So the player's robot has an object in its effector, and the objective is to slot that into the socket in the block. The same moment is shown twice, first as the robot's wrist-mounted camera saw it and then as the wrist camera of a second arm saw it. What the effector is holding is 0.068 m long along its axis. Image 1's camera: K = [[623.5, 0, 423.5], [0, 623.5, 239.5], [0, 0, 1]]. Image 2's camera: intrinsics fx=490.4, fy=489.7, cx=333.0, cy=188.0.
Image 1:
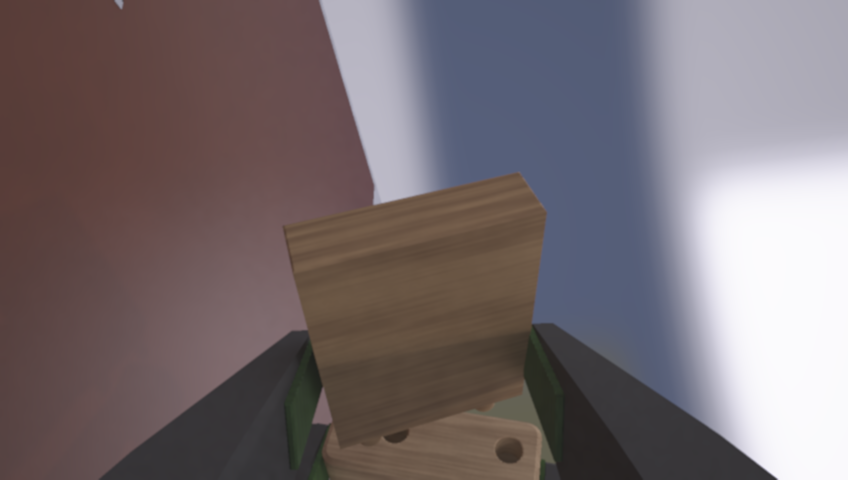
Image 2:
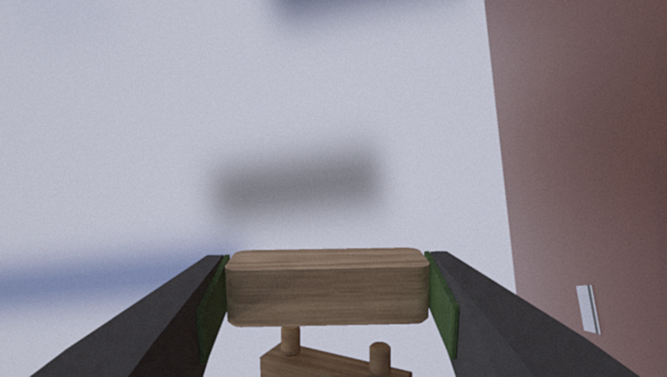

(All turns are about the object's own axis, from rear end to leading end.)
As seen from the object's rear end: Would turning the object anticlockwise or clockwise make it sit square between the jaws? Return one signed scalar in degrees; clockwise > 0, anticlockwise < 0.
16
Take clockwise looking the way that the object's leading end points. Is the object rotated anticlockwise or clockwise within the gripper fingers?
Anticlockwise
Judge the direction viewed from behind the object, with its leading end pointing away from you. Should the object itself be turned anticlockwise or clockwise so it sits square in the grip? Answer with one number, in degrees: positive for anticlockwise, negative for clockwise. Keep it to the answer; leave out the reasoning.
-16
